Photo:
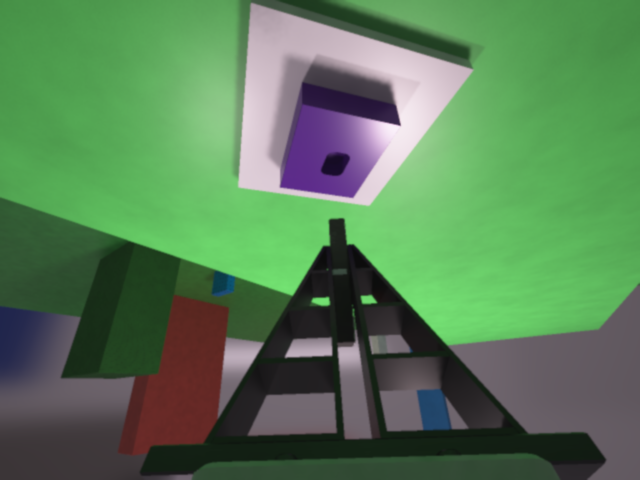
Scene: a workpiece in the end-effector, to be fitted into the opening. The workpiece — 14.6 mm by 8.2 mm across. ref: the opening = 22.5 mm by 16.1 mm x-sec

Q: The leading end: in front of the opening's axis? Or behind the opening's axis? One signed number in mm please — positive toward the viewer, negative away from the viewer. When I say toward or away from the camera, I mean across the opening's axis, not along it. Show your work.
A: Leading end at (336, 225), opening at (335, 164)
Gap along the axis ≈ 58.4 mm
Pushed straight in, it lands at (330, 143)
Its miss has a component of 21.2 px toward the viewer
Scale that way ≈ 1.12 px/mm
Offset = 21.2 / 1.12 = 18.9 mm
=> 18.9
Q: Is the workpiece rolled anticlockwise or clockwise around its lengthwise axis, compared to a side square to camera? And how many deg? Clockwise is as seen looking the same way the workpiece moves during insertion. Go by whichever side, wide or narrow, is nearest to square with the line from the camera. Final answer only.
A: 3° clockwise
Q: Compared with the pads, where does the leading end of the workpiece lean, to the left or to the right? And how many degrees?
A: 0°
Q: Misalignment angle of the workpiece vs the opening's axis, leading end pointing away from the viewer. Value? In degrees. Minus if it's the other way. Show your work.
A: If it were straight, the workpiece would be seen about 60° from end-on
It's seen about 60° from end-on
Its tail end leans 60 - 60 = 0°
=> 0
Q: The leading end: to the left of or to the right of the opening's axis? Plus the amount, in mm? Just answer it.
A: 1.9 mm left
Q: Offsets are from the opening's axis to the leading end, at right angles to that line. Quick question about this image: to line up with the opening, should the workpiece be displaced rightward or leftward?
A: It should be displaced rightward.
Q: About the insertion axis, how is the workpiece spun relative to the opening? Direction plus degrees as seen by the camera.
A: CCW 19°
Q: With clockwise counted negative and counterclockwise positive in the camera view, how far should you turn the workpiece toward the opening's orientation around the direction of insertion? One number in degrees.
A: -19°
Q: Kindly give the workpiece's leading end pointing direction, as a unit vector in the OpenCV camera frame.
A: [-0.03, -0.89, 0.45]
